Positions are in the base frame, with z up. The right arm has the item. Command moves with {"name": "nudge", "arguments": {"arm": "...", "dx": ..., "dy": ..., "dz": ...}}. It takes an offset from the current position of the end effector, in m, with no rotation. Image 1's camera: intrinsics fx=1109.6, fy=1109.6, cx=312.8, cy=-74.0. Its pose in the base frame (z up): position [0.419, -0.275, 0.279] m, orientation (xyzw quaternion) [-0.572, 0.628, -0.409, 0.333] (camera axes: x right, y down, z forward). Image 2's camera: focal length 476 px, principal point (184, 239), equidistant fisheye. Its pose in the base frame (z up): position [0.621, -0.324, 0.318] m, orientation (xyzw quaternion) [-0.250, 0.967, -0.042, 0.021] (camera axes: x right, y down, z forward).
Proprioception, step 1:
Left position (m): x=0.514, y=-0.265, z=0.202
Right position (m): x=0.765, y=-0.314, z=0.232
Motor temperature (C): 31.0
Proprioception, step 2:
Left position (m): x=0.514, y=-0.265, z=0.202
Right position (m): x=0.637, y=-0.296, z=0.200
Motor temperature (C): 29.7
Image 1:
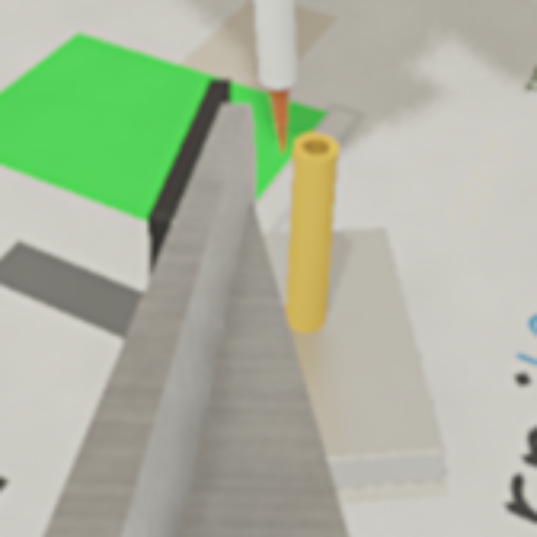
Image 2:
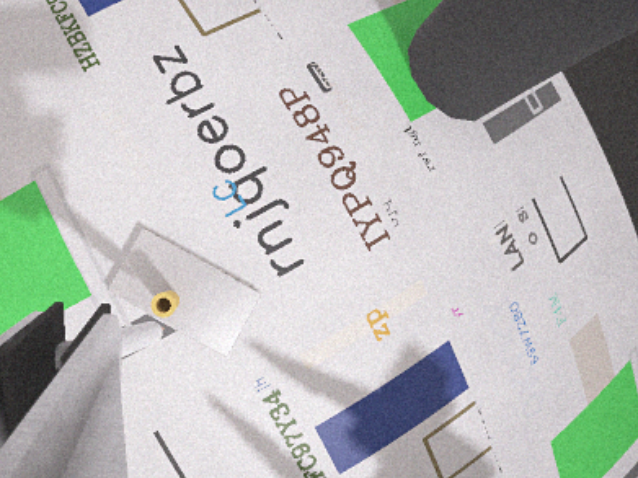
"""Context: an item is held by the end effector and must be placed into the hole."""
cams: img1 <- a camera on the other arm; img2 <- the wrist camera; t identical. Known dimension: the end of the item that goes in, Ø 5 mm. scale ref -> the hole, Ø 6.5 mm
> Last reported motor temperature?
29.7 C

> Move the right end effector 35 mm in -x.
{"name": "nudge", "arguments": {"arm": "right", "dx": -0.035, "dy": 0.000, "dz": 0.000}}
